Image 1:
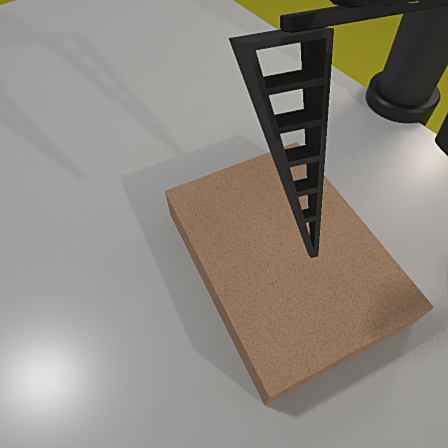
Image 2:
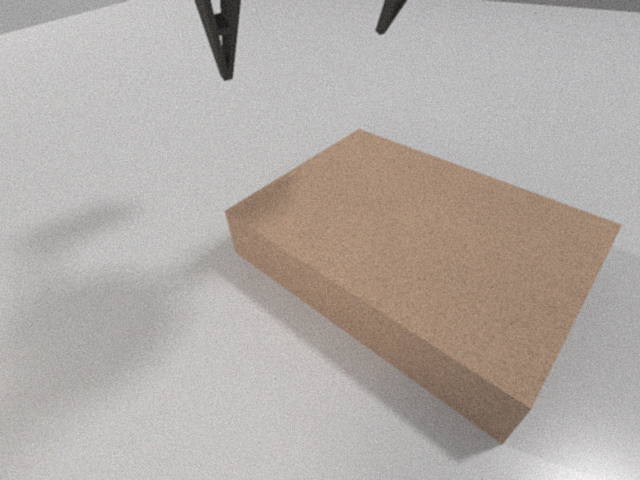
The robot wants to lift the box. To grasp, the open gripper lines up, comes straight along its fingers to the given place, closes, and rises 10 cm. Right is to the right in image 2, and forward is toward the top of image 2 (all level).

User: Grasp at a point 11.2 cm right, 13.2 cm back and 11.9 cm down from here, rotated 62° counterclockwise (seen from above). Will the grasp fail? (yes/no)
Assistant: yes
